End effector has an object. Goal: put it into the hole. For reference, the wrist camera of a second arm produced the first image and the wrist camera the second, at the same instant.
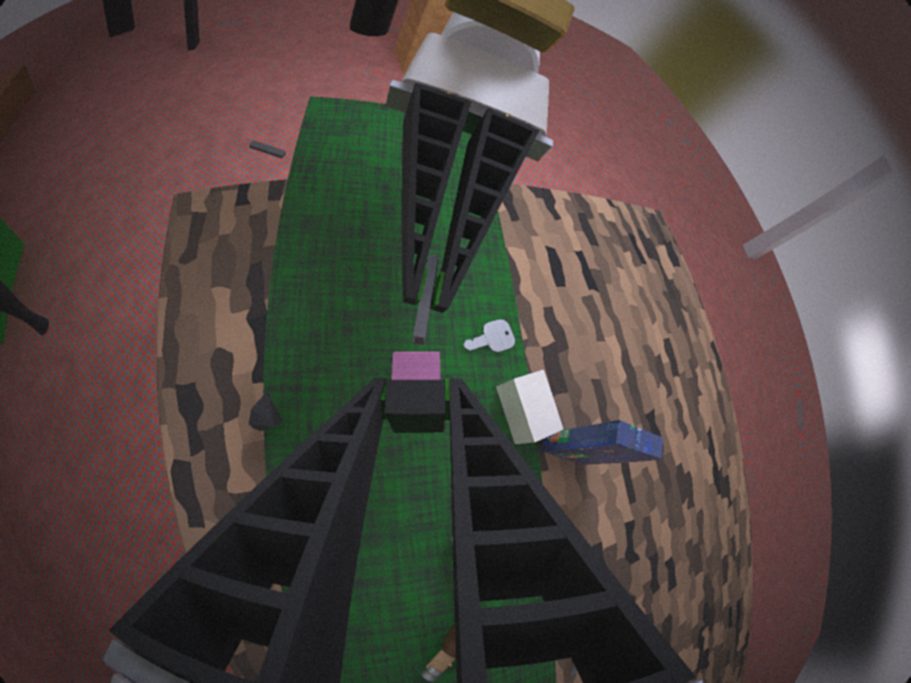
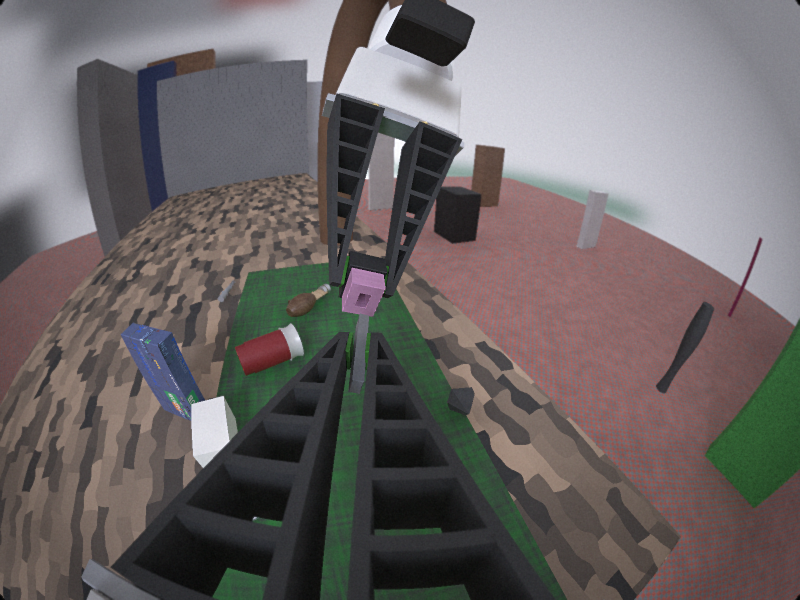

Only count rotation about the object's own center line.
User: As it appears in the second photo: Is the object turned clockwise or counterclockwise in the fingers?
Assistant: Clockwise
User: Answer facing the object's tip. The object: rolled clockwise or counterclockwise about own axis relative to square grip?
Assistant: Counterclockwise
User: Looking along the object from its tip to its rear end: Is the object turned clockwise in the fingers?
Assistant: No
